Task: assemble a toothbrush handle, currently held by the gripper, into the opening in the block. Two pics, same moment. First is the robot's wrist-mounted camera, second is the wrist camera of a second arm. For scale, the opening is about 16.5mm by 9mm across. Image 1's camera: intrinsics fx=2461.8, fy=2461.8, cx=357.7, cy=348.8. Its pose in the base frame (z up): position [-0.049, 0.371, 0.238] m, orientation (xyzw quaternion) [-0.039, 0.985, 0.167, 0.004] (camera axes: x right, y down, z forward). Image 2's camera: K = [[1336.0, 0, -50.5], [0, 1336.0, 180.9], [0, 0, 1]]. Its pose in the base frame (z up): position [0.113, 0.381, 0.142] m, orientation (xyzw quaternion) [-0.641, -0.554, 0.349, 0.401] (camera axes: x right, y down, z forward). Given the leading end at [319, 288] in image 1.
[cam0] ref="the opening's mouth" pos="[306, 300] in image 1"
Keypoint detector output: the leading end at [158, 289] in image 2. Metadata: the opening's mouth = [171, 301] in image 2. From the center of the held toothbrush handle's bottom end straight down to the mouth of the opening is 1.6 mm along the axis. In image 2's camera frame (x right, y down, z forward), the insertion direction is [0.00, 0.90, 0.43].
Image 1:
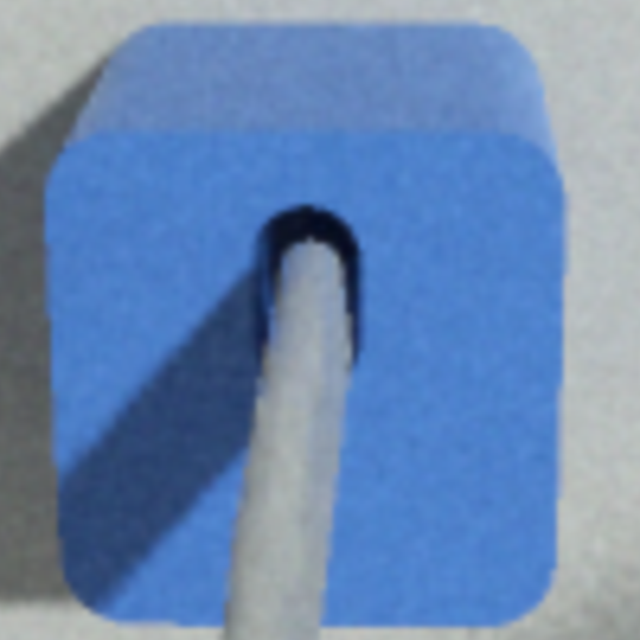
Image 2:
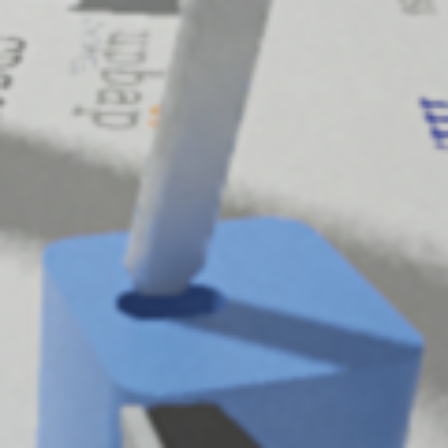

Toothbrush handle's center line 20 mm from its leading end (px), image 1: [302, 404]
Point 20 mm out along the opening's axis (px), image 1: [296, 382]
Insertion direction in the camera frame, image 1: [0.02, -0.33, 0.94]
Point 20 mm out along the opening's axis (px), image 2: [181, 175]
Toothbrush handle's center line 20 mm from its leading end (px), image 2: [189, 163]
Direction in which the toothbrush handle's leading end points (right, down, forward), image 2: [-0.14, 0.89, 0.43]
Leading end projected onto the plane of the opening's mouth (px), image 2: [157, 299]
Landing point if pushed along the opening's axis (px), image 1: [320, 282]

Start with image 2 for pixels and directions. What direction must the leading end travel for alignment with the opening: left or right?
Right

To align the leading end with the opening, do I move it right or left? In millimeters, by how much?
1.9 mm right

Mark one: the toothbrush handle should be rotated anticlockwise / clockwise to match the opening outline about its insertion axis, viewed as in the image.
clockwise

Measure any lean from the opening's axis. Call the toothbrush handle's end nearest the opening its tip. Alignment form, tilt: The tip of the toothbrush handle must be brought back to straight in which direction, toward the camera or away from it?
The tip must be brought back 1.6° away from the camera.
